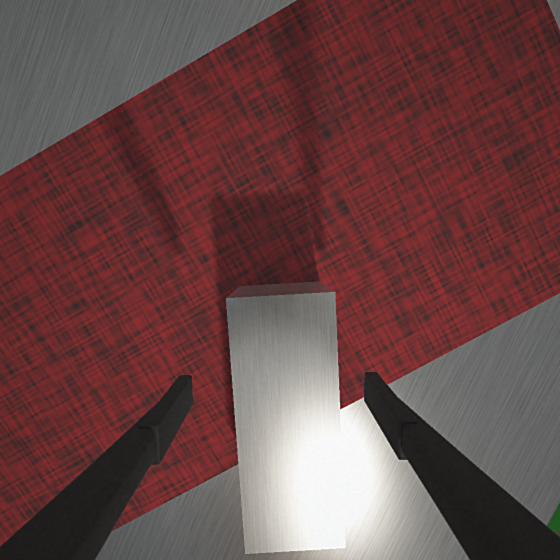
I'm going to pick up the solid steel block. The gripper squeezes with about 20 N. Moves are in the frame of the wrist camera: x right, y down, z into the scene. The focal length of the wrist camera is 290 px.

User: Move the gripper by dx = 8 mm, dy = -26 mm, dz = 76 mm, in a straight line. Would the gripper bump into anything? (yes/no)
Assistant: yes
